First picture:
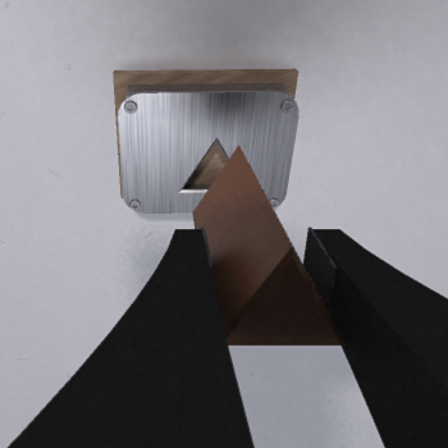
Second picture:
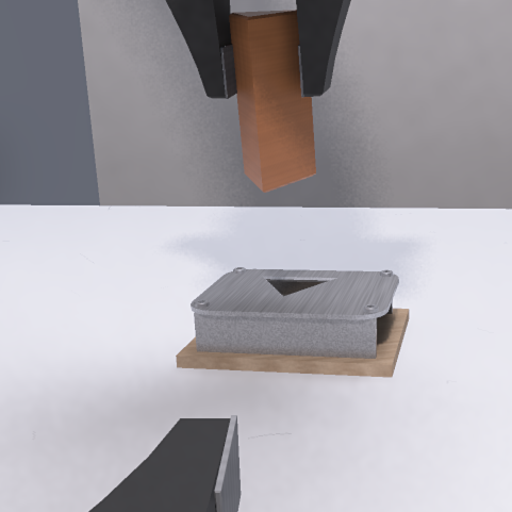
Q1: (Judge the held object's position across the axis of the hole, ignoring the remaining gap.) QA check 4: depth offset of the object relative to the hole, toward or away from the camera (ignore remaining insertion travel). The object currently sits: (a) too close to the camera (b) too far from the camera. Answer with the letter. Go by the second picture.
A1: a
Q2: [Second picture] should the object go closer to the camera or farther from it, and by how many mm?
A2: farther from the camera, 19.9 mm
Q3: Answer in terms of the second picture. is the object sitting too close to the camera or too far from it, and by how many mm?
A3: too close to the camera, 19.9 mm
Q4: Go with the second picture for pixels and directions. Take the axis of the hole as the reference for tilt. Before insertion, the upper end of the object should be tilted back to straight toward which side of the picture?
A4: Right
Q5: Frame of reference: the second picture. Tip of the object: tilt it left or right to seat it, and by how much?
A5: Left by 2°
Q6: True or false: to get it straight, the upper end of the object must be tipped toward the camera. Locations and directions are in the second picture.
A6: False
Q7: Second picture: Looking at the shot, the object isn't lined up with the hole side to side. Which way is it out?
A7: Left
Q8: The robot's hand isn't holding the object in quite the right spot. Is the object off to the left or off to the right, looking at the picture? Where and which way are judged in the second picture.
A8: It's off to the left.
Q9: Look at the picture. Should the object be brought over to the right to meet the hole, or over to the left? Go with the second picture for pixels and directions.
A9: right
